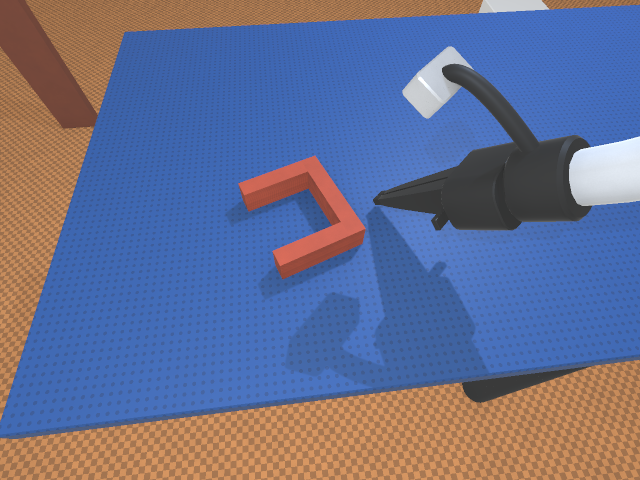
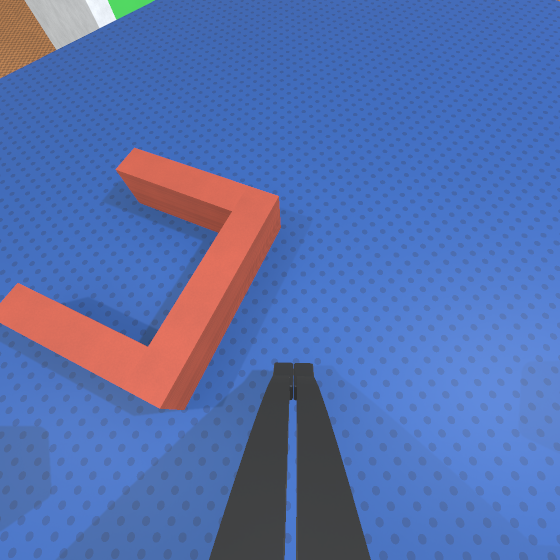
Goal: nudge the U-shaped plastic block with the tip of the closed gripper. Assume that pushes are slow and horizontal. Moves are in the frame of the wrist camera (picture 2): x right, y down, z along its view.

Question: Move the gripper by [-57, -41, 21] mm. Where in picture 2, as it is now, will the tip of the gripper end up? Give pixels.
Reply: [196, 290]

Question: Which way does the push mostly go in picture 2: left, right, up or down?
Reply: left

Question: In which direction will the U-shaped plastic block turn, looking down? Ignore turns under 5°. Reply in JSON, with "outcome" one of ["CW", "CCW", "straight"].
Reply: {"outcome": "straight"}
